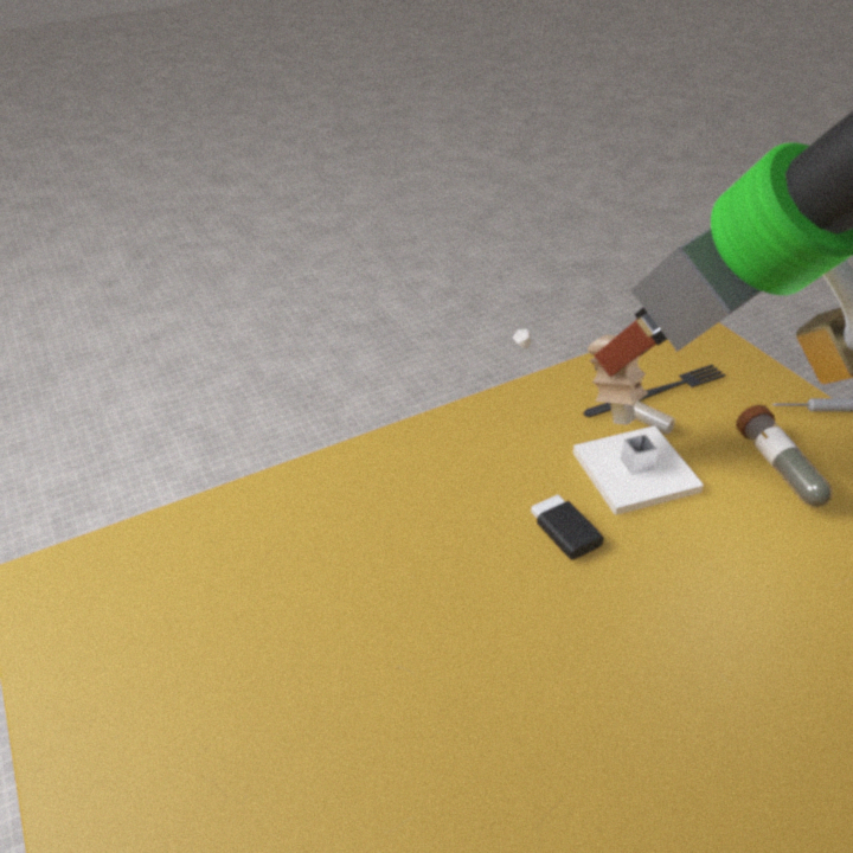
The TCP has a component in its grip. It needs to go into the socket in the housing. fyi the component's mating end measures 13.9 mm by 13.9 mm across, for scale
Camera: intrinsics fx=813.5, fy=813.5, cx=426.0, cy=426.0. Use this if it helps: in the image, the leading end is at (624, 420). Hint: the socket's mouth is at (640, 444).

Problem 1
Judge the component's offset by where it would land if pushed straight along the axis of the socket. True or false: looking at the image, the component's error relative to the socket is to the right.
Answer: False

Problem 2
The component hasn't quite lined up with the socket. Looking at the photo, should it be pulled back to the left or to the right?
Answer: It should be pulled back to the right.

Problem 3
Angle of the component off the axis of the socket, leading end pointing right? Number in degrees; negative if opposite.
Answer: +16

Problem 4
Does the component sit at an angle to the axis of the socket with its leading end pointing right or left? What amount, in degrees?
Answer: 16 deg right

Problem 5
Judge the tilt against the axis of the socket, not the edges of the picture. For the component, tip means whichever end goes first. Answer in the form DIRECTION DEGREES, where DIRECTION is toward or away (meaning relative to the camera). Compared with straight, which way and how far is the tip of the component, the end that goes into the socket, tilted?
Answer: toward 15

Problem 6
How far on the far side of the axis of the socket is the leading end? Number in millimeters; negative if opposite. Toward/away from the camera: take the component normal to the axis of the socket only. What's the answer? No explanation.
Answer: +9.0

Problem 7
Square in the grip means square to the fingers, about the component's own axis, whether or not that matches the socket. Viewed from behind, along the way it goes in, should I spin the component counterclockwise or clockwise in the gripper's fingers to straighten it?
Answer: clockwise

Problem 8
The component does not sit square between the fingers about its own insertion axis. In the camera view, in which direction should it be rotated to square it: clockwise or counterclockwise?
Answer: Clockwise

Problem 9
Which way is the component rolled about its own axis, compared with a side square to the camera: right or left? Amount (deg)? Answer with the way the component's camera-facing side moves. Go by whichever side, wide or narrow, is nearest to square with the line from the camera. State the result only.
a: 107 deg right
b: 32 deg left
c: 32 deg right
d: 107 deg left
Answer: b

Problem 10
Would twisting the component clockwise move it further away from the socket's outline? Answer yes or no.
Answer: No

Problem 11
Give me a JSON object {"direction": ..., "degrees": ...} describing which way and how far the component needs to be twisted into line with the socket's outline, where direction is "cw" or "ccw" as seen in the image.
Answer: {"direction": "cw", "degrees": 33}
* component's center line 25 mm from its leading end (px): (620, 391)
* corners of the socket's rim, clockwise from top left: (626, 439), (644, 435), (655, 448), (636, 452)
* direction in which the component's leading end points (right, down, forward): [0.21, 0.91, 0.36]
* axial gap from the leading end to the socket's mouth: 13.0 mm
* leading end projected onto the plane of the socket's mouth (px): (622, 433)
